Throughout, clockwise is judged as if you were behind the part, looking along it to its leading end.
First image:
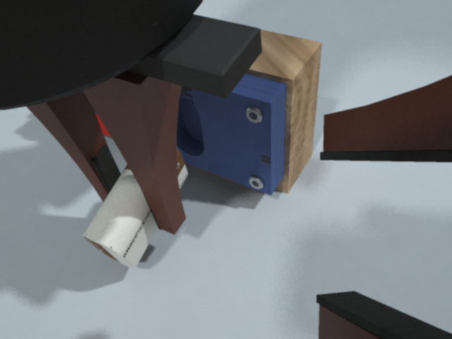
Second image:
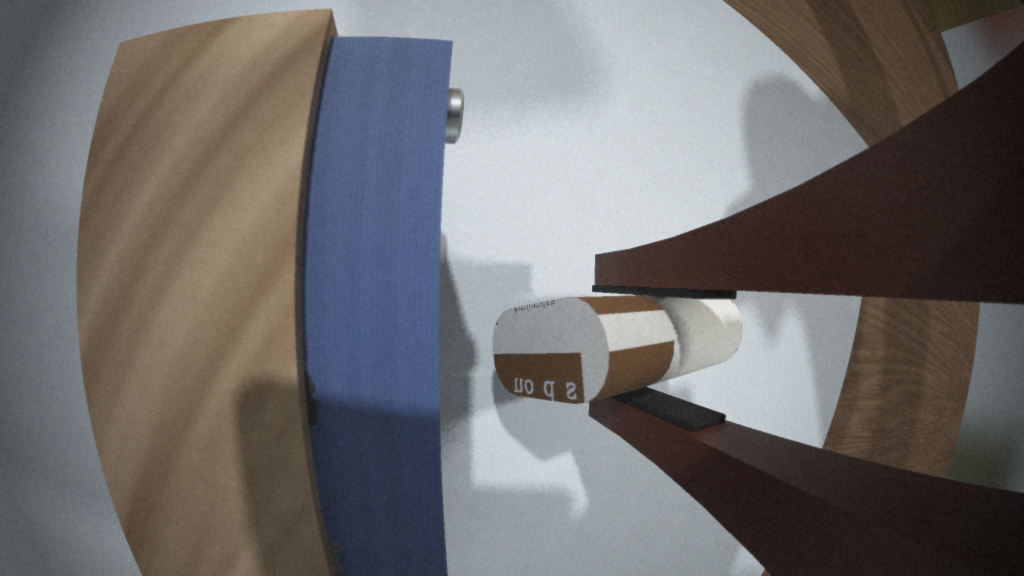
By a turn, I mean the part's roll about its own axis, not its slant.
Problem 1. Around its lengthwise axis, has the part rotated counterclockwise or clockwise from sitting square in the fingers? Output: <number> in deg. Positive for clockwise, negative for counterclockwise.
10
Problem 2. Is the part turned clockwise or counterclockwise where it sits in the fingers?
Clockwise
